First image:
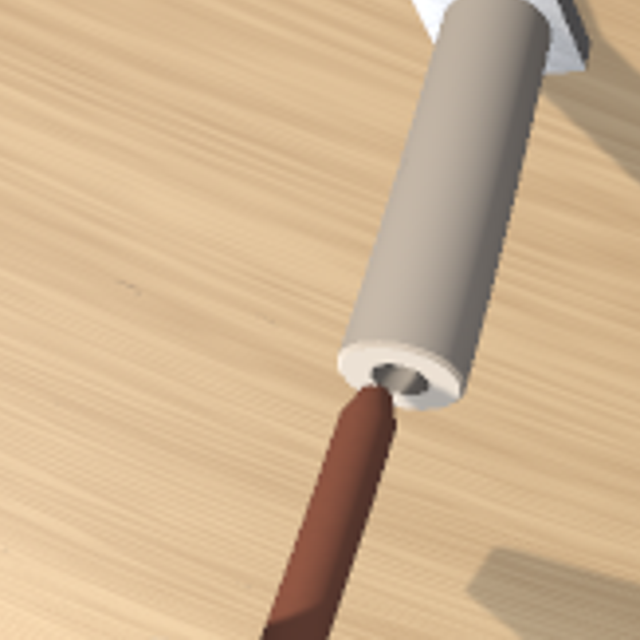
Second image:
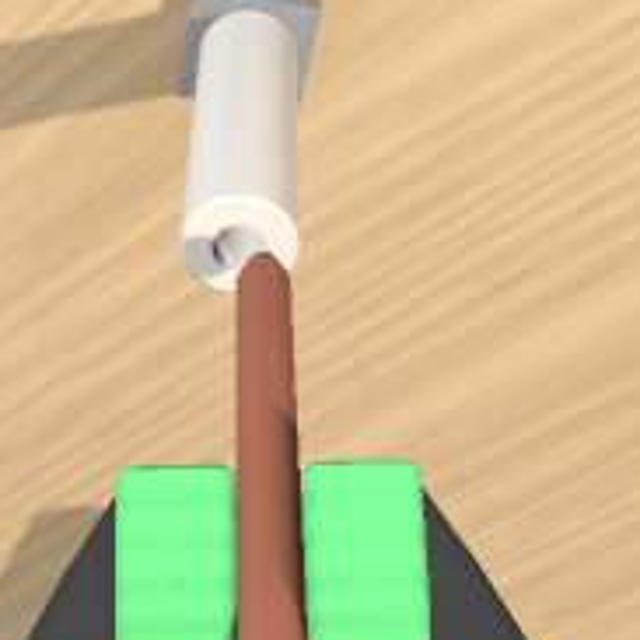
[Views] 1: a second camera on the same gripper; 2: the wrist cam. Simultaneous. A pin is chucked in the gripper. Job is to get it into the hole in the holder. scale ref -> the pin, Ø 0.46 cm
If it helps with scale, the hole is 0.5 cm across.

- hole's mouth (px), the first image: (399, 379)
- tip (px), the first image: (377, 392)
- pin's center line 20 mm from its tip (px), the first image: (301, 617)
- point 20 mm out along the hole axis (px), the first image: (328, 602)
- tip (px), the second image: (263, 262)
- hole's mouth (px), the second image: (239, 248)
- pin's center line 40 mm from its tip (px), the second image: (272, 626)
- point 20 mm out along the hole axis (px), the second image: (233, 396)
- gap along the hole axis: 2.4 mm
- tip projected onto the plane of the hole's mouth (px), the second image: (263, 246)
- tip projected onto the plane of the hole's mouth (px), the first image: (385, 366)
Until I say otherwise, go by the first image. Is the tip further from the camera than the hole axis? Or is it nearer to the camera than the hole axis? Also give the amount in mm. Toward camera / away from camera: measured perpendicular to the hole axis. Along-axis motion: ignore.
nearer, 1.6 mm
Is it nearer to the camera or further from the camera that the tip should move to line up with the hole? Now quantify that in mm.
further, 1.6 mm
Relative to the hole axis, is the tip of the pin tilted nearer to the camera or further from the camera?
further
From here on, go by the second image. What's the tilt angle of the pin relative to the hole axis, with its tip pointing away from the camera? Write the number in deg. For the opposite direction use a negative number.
-1
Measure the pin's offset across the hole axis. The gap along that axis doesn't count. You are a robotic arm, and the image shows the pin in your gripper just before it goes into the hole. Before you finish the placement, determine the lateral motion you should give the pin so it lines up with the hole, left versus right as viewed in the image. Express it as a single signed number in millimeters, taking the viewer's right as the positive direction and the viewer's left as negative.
-2.1 mm
